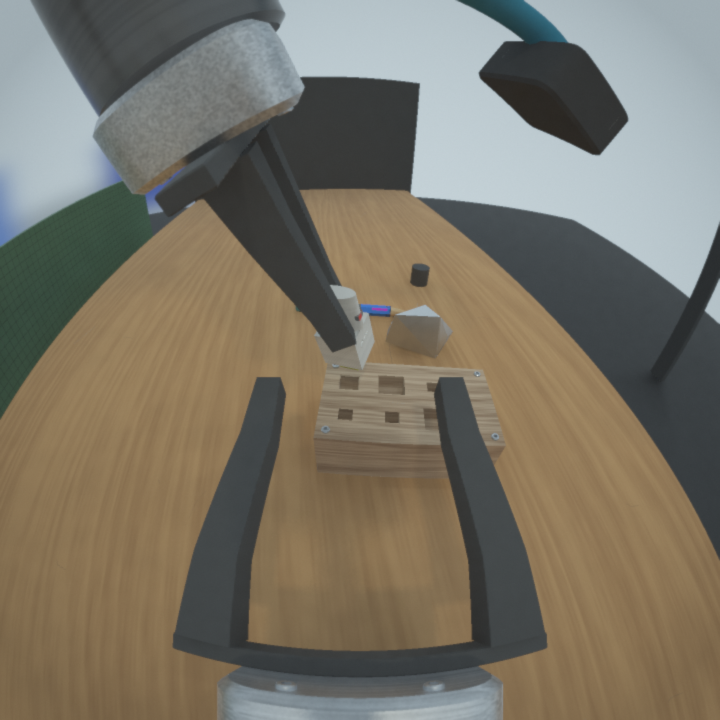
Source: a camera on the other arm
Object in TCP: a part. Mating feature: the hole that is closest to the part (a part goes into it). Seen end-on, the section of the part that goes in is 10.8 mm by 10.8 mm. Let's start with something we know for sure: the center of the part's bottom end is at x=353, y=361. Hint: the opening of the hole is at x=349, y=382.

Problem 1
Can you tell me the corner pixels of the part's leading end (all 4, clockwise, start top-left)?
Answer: x=348, y=352, x=364, y=355, x=358, y=370, x=341, y=367
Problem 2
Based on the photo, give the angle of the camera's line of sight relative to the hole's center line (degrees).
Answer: 46.3°
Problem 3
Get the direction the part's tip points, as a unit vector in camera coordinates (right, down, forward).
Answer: [0.17, 0.60, 0.78]
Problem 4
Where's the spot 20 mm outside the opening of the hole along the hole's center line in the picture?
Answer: x=349, y=355
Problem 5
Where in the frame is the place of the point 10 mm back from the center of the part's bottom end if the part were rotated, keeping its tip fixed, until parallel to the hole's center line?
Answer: x=353, y=347
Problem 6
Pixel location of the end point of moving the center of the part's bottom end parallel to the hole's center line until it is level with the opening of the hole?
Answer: x=352, y=382
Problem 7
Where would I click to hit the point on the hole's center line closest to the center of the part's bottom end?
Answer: x=349, y=361
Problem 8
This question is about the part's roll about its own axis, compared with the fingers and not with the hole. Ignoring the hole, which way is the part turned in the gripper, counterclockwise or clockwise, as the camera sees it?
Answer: It's turned clockwise in the gripper.
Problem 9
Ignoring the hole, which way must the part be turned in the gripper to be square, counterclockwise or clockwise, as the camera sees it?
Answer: It must be turned counterclockwise in the gripper.
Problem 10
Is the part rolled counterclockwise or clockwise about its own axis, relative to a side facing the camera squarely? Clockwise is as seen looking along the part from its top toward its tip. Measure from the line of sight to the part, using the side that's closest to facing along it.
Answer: Clockwise
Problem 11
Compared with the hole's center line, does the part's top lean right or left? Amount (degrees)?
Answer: Left, 12.0°
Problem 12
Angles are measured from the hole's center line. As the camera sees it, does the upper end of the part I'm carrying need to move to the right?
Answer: Yes
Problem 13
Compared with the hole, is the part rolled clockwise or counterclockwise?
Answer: Clockwise
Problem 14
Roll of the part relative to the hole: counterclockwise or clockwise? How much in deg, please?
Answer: Clockwise, 18.3°
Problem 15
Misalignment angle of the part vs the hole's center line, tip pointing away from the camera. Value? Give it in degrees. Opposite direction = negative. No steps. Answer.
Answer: 12.5
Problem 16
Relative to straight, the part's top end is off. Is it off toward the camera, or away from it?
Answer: toward
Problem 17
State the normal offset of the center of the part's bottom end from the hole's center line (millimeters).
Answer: 2.0 mm
